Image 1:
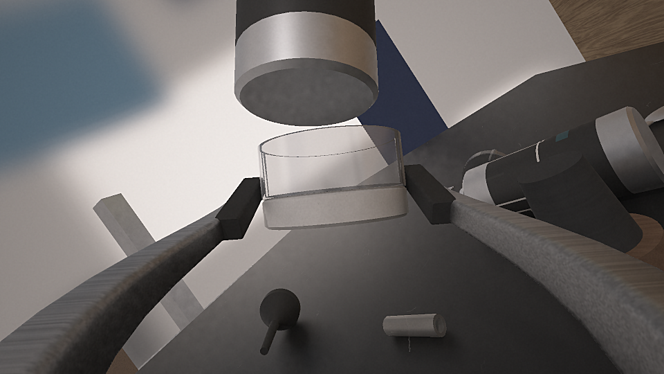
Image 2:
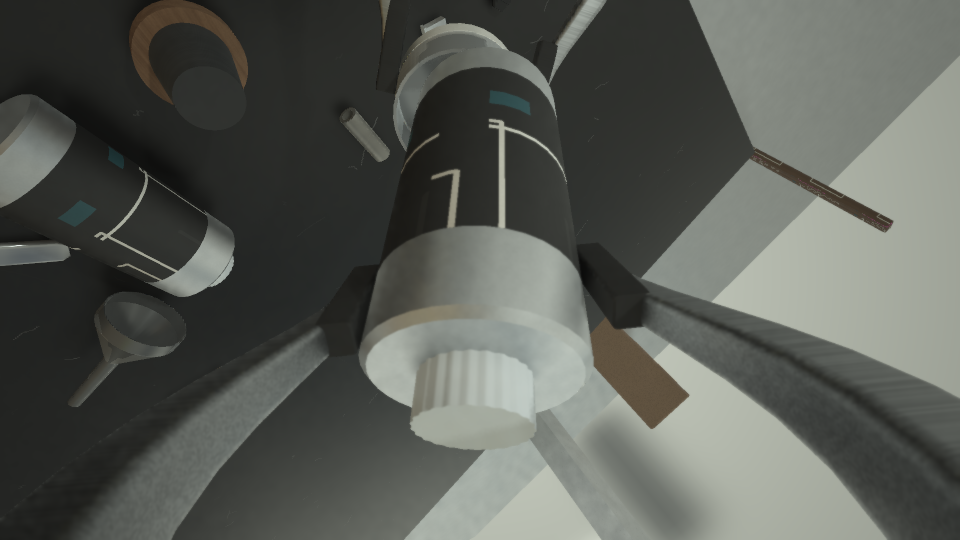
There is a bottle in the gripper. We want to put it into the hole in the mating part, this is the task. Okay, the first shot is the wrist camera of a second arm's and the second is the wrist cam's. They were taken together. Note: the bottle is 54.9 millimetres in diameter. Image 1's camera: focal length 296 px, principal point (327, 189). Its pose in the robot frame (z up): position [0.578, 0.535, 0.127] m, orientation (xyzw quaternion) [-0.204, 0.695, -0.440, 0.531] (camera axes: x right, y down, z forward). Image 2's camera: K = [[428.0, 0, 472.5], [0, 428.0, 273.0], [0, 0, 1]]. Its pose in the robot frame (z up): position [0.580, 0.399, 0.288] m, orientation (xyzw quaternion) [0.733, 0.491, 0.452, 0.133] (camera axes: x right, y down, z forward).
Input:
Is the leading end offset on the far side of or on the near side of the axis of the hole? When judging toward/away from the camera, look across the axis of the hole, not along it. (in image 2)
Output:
near side
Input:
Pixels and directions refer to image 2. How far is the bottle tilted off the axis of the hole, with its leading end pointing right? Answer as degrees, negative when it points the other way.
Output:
6.5
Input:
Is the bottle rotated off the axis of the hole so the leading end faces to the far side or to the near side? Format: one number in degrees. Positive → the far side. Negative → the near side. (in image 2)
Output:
-3.6
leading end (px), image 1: (307, 103)
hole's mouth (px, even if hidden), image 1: (328, 144)
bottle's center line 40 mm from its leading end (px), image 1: (306, 10)
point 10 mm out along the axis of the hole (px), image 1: (326, 121)
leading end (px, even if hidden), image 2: (485, 115)
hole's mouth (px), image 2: (461, 120)
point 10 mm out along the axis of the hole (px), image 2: (462, 131)
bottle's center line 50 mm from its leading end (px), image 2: (482, 196)
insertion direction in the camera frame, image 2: [-0.06, -0.72, 0.69]
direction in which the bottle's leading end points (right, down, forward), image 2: [0.04, -0.77, 0.63]
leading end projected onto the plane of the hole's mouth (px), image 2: (482, 99)
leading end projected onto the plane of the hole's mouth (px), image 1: (311, 140)
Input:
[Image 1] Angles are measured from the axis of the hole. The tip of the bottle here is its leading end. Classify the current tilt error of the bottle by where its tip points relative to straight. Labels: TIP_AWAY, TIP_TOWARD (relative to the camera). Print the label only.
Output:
TIP_TOWARD
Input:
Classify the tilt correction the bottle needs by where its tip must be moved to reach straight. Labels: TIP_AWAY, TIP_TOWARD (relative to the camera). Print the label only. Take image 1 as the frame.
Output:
TIP_AWAY
